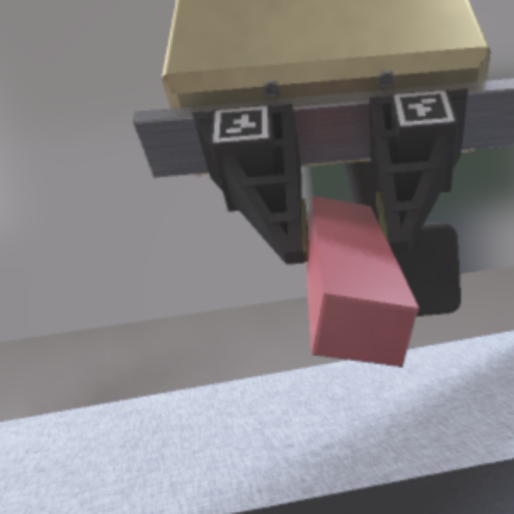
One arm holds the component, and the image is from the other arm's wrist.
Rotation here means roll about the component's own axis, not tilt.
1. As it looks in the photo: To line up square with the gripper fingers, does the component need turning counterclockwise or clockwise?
counterclockwise
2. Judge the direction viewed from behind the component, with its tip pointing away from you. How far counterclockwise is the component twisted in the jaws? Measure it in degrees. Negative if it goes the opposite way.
16
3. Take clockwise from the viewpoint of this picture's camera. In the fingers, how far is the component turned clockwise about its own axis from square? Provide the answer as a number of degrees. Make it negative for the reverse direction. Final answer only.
16
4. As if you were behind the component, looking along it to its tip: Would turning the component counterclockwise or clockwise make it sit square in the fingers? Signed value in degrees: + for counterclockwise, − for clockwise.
-16
